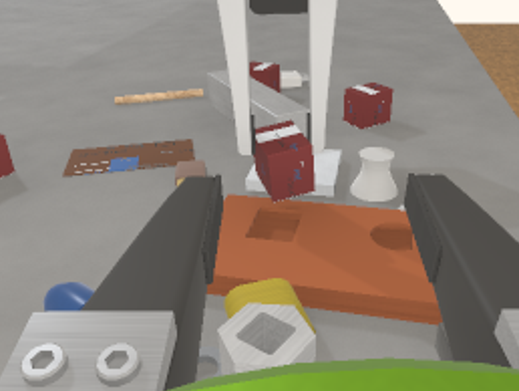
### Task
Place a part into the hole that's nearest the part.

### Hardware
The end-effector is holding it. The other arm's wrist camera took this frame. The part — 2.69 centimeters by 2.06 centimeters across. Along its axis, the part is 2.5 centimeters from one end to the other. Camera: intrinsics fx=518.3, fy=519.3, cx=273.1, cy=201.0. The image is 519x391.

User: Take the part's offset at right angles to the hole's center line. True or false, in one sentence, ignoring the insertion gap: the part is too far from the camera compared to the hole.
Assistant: True, it is too far from the camera.

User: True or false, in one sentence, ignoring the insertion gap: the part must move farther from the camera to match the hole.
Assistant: False, it must not move farther from the camera.

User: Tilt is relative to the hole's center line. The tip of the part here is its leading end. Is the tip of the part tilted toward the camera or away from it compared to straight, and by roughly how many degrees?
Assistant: Away from the camera, 7°

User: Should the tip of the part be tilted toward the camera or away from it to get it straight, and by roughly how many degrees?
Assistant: Toward the camera, 7°

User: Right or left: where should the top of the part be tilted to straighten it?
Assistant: right

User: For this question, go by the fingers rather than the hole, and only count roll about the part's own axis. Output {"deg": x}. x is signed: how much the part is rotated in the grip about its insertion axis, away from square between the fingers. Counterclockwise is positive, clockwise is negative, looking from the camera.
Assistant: {"deg": 19}

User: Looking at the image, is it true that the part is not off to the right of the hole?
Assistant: No

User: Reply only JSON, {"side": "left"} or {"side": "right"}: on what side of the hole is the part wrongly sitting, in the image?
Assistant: {"side": "right"}

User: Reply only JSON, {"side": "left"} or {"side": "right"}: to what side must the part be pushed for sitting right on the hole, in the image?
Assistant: {"side": "left"}

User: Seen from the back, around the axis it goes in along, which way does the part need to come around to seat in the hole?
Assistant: Clockwise

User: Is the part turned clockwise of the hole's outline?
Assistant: No.
